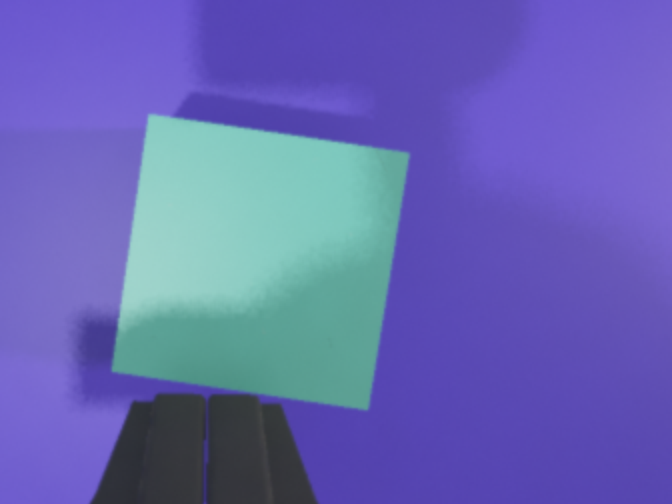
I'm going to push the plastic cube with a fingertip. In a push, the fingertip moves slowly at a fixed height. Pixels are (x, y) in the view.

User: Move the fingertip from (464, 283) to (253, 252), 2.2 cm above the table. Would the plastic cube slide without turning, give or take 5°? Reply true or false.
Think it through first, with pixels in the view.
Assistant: In the view, it goes mostly left.
The center of mass is at (252, 249).
The push's line passes through the center of mass.
Pushing left, through the center of mass, slides it with almost no turn.
Answer: true
